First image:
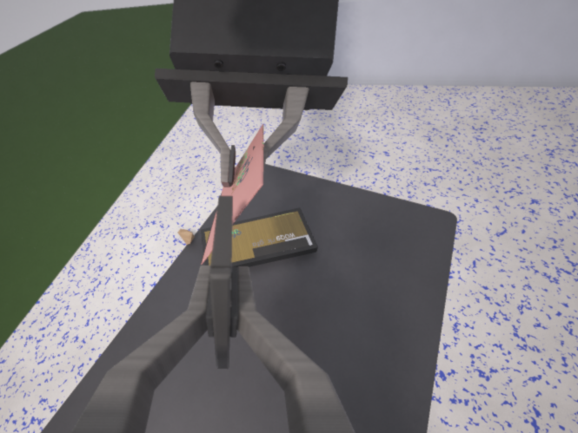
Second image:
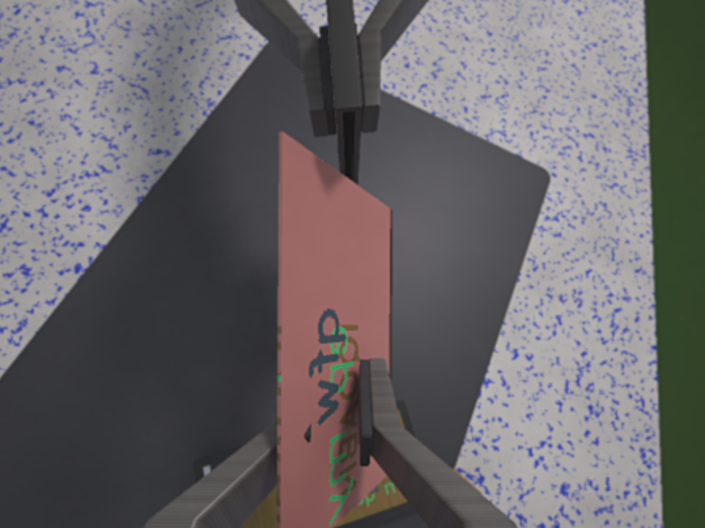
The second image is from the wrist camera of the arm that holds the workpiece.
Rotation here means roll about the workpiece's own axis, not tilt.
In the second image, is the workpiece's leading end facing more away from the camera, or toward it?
away

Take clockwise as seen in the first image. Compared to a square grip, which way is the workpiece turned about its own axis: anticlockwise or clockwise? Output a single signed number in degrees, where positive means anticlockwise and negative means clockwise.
-30
